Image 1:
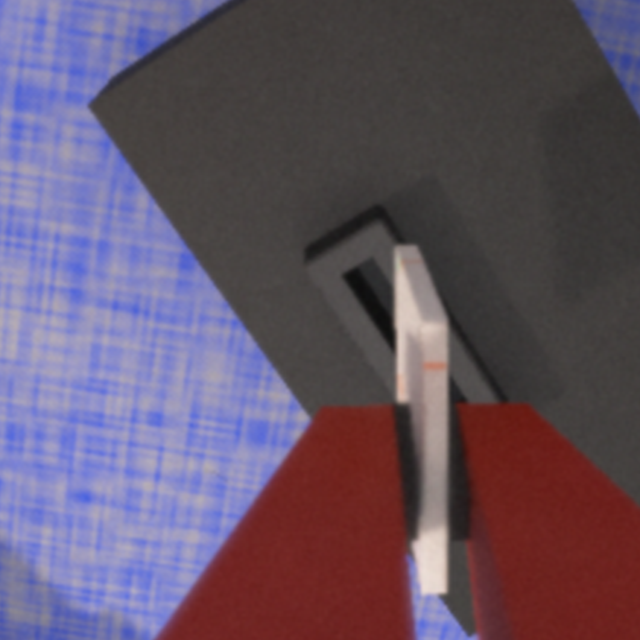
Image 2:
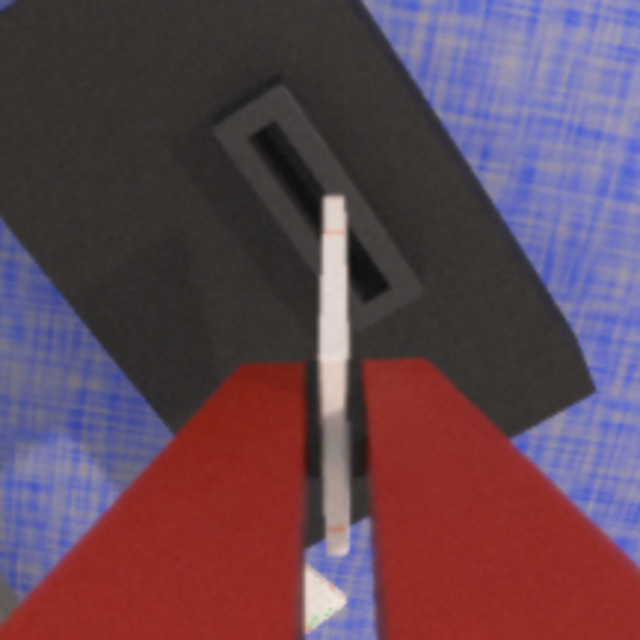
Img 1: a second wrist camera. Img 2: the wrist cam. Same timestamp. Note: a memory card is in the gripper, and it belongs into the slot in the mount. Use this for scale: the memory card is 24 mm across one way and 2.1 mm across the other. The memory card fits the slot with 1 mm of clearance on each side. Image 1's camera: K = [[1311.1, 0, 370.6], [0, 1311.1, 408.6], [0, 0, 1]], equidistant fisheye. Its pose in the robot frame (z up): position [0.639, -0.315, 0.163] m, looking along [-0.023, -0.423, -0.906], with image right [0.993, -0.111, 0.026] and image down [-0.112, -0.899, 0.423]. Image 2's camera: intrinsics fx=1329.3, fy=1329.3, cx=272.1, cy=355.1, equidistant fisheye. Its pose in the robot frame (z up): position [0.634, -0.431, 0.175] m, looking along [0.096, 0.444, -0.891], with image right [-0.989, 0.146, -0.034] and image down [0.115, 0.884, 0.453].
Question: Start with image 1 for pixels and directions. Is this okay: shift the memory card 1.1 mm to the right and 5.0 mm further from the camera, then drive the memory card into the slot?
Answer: Not yet. Swing the memory card's tail end 2° to the left and 7° further from the camera, pivoting on its leading end. Roll it 31° anticlockwise, as seen from its tail end. Then make that move, and guide it straight in.
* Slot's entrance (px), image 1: (417, 356)
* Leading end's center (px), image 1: (406, 356)
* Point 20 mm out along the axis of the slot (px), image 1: (428, 432)
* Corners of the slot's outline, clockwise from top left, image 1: (340, 275), (372, 256), (488, 433), (458, 450)
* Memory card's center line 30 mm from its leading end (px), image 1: (432, 455)
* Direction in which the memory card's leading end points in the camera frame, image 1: [-0.05, -0.31, 0.95]
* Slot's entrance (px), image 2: (320, 214)
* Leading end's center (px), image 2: (337, 289)
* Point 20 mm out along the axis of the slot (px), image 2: (320, 280)
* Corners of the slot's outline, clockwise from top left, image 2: (245, 138), (275, 119), (392, 288), (363, 304)
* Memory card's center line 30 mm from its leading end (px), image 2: (334, 450)
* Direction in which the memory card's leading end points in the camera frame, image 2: [0.05, -0.56, 0.83]
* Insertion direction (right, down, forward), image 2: [0.03, -0.45, 0.89]
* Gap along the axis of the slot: 11.6 mm
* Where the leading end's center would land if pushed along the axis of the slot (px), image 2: (336, 251)
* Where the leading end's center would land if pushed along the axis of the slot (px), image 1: (401, 317)
